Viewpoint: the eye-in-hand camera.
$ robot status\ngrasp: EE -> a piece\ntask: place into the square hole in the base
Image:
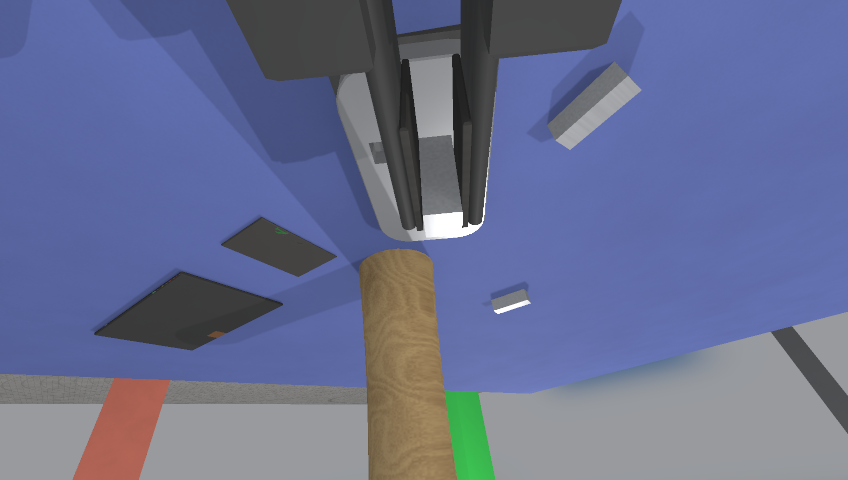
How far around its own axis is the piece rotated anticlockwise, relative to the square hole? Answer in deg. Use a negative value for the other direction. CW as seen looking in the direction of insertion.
-0.8

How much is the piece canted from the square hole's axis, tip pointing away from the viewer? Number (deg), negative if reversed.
-0.4

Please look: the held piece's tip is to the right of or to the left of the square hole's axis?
Right

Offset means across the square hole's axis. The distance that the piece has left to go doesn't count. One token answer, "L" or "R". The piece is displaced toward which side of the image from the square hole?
R

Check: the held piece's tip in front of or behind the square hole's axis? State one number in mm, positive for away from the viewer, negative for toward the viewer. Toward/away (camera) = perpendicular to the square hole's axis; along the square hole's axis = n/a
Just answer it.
-12

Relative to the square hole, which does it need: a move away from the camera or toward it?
away

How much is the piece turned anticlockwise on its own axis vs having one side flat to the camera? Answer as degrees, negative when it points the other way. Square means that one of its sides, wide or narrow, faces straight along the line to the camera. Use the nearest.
-1.2

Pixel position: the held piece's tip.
[435, 149]

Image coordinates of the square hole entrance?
[385, 152]

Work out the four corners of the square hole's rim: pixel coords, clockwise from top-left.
[368, 143], [396, 140], [400, 161], [374, 164]

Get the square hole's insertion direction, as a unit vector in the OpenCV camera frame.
[-0.03, -0.82, 0.57]

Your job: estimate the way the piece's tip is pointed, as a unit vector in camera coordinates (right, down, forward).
[-0.05, -0.83, 0.56]

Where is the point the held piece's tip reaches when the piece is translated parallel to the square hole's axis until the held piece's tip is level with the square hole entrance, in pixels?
[433, 119]
